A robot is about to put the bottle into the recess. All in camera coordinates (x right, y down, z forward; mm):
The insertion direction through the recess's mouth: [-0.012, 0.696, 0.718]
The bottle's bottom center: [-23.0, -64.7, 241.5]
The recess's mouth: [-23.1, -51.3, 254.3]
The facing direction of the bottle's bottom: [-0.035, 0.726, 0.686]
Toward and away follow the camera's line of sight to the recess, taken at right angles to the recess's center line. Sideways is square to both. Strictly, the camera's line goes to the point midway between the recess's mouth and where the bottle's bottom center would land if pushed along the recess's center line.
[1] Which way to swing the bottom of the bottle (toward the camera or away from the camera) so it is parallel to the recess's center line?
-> Away
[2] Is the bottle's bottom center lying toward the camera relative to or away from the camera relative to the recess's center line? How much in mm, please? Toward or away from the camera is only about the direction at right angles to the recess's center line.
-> Away, 0.6 mm
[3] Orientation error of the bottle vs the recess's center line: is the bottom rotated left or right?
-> Left
